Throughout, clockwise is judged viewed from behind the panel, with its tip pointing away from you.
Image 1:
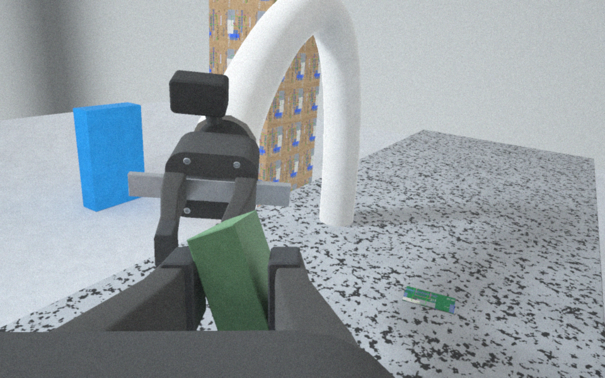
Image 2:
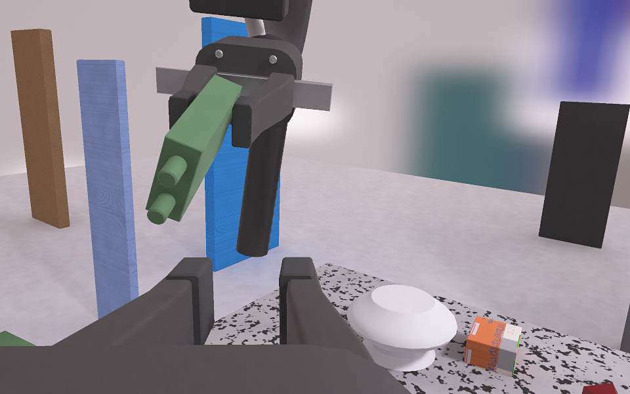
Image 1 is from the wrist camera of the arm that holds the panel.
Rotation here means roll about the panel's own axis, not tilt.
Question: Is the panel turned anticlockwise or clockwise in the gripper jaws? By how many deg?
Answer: anticlockwise, 18.7°
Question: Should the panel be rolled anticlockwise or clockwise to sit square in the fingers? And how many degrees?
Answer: clockwise, 18.7°
